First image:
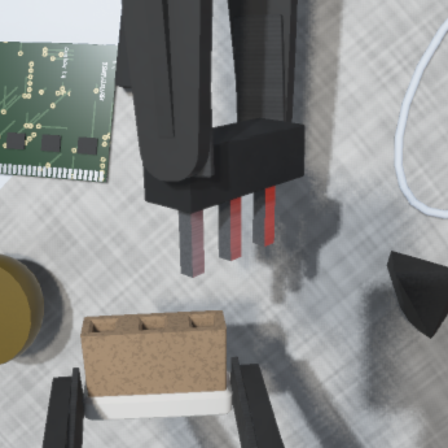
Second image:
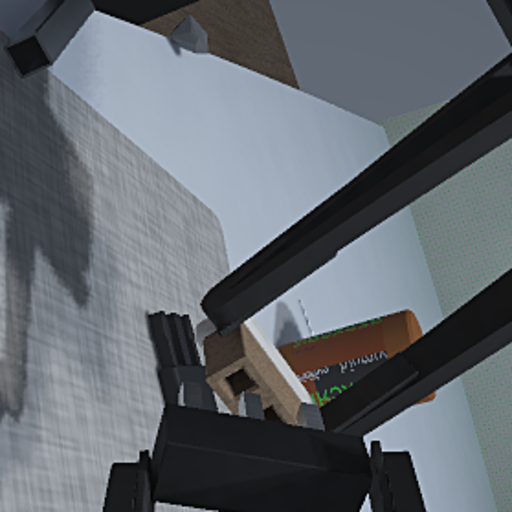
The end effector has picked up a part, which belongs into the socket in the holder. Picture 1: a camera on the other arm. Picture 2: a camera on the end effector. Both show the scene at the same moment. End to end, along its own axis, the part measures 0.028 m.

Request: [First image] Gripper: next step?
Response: Roll the part 42.9° clockwise, as seen from its back end. Shift the part 18.2 mm left and 3.9 mm away from the camera. Then push it straight in.
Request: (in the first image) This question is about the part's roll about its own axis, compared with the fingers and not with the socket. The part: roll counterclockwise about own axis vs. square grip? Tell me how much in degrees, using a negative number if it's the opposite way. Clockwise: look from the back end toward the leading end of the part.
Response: -17.4
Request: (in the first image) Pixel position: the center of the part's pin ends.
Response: (230, 257)
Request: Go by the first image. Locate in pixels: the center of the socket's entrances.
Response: (153, 322)
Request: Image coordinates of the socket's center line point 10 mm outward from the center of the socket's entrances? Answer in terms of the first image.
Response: (150, 284)
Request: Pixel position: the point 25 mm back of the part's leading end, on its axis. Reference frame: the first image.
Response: (228, 146)
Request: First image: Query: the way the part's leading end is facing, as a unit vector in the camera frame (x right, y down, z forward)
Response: [0.04, 0.87, 0.49]
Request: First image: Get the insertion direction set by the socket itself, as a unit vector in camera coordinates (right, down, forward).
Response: [0.04, 0.87, 0.49]
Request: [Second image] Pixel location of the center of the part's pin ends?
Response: (249, 400)
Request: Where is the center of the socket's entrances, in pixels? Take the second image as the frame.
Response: (267, 421)
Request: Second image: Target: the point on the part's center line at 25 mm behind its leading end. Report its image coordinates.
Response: (261, 478)
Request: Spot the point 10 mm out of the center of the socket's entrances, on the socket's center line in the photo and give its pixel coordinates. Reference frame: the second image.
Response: (271, 447)
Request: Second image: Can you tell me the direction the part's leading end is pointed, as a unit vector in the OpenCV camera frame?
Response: [-0.10, -0.57, 0.81]
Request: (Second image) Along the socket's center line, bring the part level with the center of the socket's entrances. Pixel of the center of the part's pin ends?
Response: (241, 354)
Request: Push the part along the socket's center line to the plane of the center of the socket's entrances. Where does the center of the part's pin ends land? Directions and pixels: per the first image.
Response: (230, 328)
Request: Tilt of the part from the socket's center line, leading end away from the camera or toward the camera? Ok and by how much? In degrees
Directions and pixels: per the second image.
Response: 0.0°
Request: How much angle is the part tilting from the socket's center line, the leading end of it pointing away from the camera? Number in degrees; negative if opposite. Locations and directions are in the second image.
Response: 0.0
